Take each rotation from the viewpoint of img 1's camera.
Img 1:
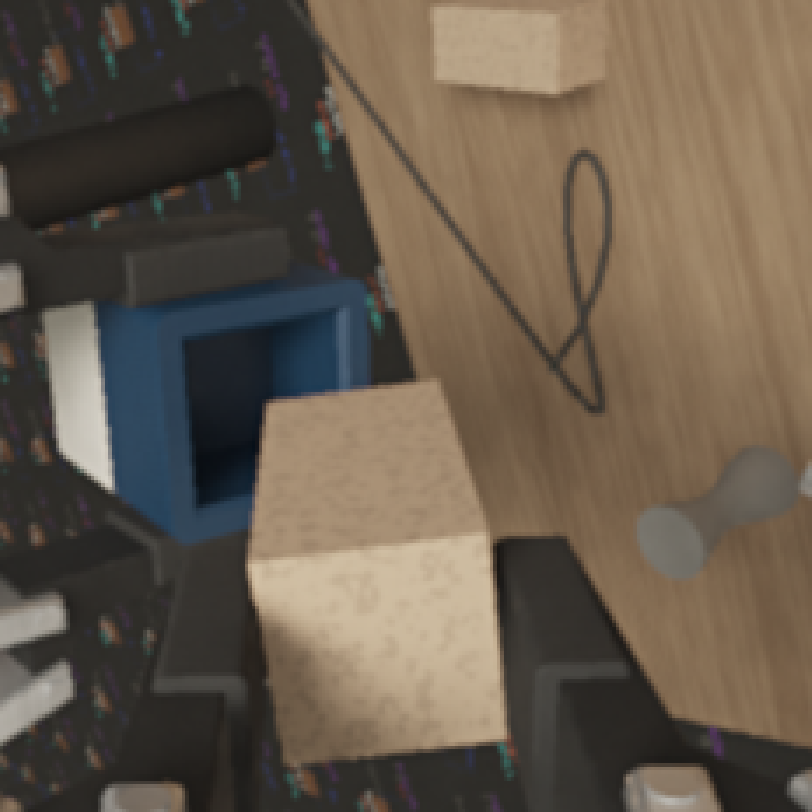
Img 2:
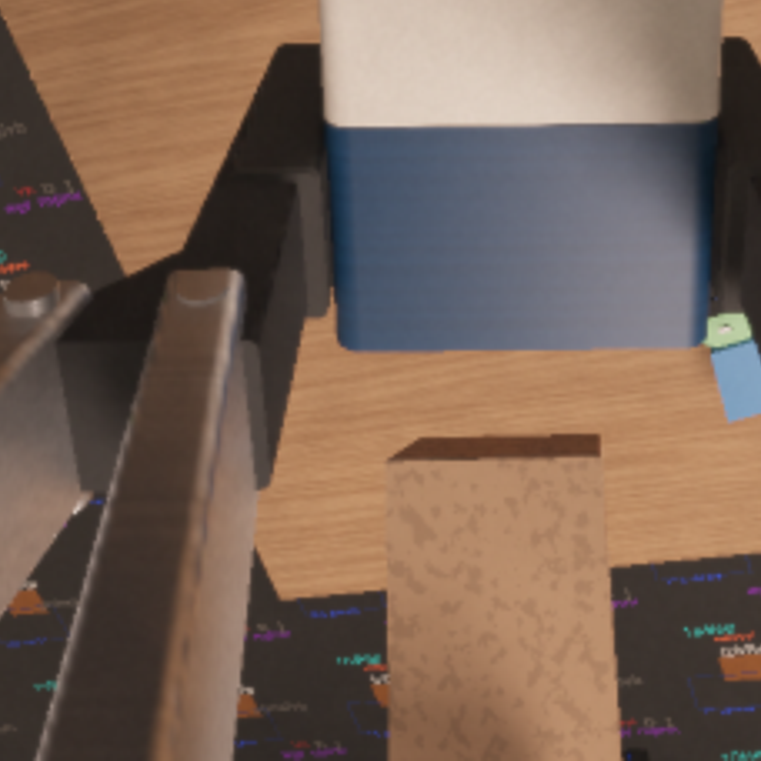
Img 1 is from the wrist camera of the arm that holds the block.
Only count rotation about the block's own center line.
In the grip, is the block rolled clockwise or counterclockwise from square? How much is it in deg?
5.8° counterclockwise
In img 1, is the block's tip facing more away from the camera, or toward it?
Away
